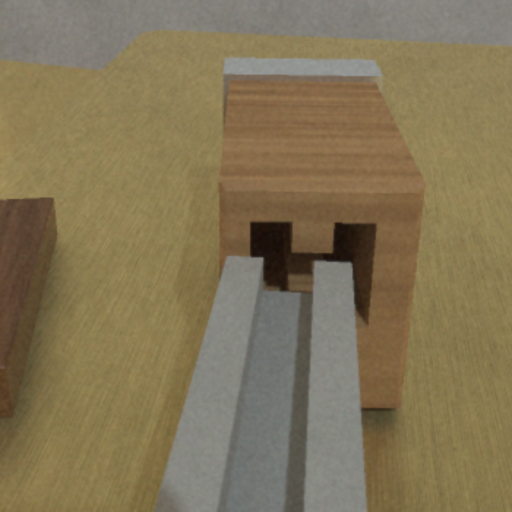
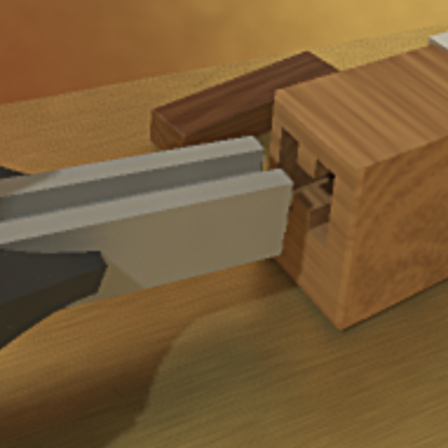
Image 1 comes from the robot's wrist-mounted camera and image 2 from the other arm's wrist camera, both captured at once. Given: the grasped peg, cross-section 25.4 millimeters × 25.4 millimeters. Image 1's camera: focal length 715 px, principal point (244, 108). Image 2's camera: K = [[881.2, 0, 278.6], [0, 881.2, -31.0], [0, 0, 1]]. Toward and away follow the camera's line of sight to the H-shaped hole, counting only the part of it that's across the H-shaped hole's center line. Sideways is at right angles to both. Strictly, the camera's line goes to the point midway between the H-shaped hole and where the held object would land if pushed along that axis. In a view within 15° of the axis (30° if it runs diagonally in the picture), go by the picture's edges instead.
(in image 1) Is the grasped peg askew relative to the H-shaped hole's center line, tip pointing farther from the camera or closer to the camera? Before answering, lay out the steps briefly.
If it were straight, the grasped peg would be seen about 37° from end-on
It's seen about 32° from end-on
Its back end leans 37 - 32 = 5° closer to the camera, so its tip points farther from the camera
Answer: farther

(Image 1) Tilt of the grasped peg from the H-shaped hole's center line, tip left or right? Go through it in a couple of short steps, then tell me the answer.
Tip at (287, 310)
30 mm back along its center line: (278, 407)
If it were straight, that would be at (295, 419)
The difference has a component of 16.0 px left
At about 5.86 px/mm, that's 16.0 / 5.86 = 2.7 mm
Its back end leans asin(2.7 / 30) = 5° that way, so its tip points right
Answer: right

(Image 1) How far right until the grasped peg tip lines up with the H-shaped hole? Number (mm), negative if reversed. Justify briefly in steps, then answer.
Tip at (287, 310), H-shaped hole at (310, 276)
Gap along the axis ≈ 8.4 mm
Pushed straight in, it lands at (286, 287)
Its miss has a component of 25.5 px left
Scale that way ≈ 4.54 px/mm
Offset = 25.5 / 4.54 = 5.6 mm
Answer: 5.6

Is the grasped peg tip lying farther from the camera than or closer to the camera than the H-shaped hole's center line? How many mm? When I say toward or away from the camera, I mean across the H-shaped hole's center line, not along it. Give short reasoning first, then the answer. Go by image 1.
Image 1: tip at (287, 310), H-shaped hole at (310, 276)
Image 2: tip at (269, 193), H-shaped hole at (303, 186)
Let g be the gap along the axis, d the offset away from image 1's camera, and s the offset to the right in image 1
s ≈ -5.6 mm
In image 1 it looks 6.5 mm out along the axis: 0.56 g + 0.83 d + 0.03 s = 6.5
In image 2 it looks 10.2 mm out along the axis: 0.86 g + 0.31 d - 0.39 s = 10.2
Solving: g = 8.5 mm, d = 2.3 mm
Answer: 2.3 mm farther

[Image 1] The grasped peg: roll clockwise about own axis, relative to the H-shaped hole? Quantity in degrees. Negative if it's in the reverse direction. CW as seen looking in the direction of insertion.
-1

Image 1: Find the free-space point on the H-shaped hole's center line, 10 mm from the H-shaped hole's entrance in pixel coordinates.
(314, 303)

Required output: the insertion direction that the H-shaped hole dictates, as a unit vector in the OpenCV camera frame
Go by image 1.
[0.01, -0.36, 0.93]

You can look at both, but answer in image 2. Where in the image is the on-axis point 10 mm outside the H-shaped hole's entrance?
(276, 196)

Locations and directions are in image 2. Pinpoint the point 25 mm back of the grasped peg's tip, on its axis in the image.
(194, 209)

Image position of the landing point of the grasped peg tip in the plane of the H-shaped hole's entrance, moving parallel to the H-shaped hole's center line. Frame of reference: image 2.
(292, 184)
